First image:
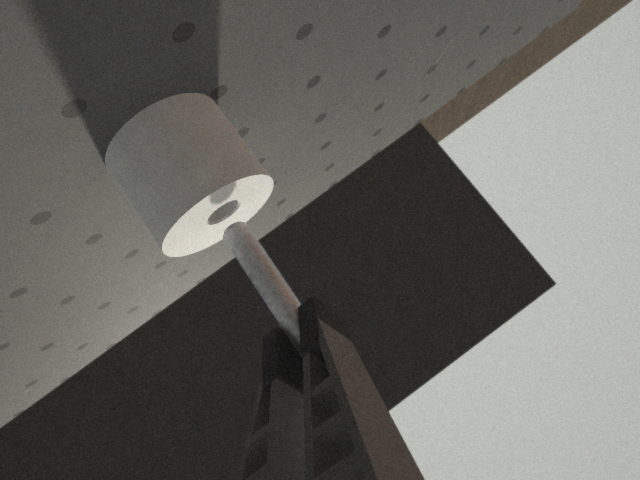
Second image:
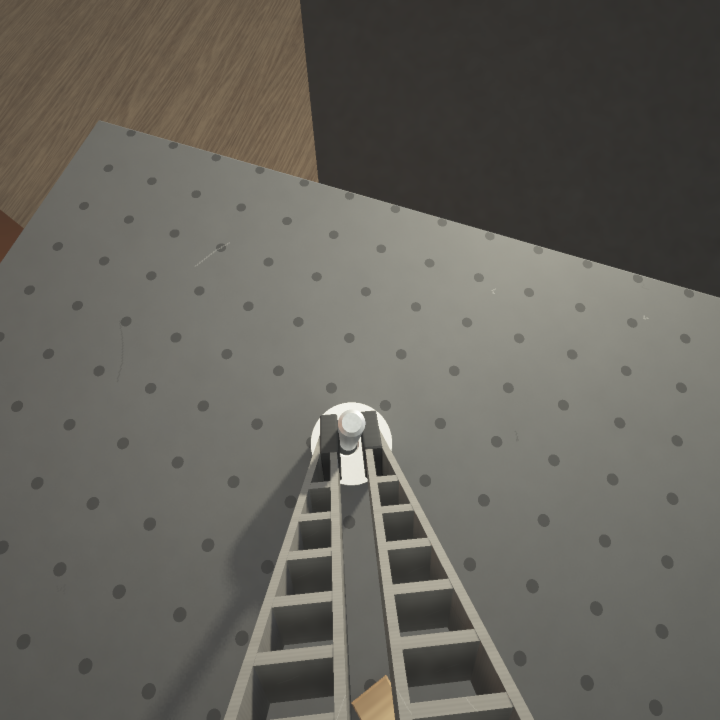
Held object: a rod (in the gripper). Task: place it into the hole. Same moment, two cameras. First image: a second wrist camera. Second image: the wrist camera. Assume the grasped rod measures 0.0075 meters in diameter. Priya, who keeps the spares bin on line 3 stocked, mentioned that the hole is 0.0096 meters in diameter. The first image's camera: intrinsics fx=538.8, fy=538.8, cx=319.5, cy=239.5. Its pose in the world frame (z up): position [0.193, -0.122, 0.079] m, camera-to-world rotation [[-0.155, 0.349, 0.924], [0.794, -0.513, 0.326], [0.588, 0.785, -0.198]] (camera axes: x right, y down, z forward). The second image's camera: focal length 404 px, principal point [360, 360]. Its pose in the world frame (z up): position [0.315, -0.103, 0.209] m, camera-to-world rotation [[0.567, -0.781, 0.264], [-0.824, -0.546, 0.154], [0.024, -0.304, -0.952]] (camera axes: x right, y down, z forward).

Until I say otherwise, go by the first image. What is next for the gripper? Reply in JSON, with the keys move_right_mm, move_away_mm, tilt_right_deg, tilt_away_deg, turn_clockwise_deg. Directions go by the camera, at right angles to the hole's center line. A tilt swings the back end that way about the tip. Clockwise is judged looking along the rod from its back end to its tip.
{"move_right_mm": 0.5, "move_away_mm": -0.7, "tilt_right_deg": 2, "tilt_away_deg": 1, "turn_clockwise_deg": 0}
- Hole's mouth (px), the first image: [224, 212]
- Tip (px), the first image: [232, 227]
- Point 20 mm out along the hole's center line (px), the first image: [265, 271]
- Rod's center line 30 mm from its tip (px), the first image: [293, 319]
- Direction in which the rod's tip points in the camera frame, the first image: [-0.56, -0.79, 0.23]
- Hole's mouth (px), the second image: [346, 444]
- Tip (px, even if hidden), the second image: [348, 441]
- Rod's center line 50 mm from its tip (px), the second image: [350, 429]
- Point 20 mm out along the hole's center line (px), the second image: [346, 438]
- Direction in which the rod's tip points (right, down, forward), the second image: [-0.04, 0.27, 0.96]
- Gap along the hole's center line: 0.0047 m
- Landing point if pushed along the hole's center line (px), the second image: [348, 443]
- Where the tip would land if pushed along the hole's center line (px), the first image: [223, 214]
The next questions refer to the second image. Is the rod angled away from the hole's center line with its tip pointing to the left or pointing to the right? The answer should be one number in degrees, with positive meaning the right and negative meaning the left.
-1
